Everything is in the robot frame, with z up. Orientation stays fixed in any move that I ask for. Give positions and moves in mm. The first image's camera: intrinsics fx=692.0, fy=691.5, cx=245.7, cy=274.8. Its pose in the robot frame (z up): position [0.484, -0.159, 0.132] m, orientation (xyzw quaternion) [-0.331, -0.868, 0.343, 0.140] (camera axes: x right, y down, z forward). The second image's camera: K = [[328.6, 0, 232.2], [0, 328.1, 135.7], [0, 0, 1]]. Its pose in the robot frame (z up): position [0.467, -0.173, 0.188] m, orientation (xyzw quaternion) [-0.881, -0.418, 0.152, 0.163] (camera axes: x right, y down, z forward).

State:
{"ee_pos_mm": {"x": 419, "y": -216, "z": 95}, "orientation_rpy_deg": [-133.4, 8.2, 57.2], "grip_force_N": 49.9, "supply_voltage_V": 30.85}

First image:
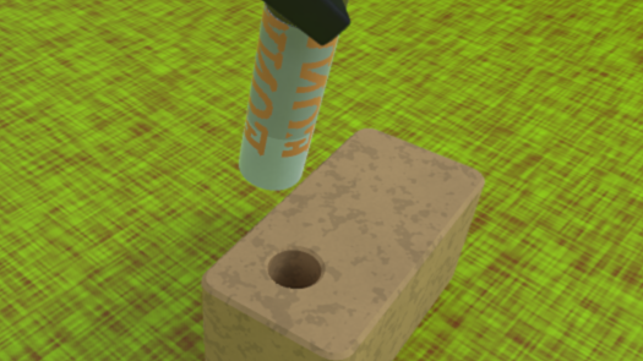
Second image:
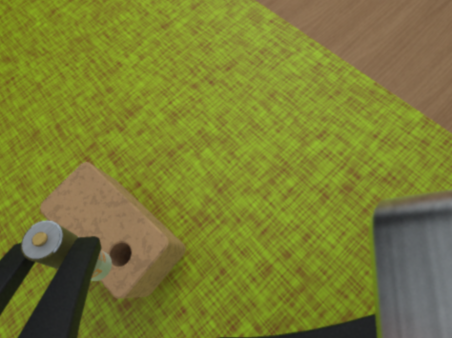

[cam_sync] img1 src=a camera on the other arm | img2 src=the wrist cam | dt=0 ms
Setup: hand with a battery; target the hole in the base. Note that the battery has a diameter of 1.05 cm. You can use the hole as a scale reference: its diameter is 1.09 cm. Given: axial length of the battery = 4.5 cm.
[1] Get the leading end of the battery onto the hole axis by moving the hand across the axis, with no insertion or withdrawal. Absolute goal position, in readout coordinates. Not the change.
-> {"x": 410, "y": -217, "z": 95}
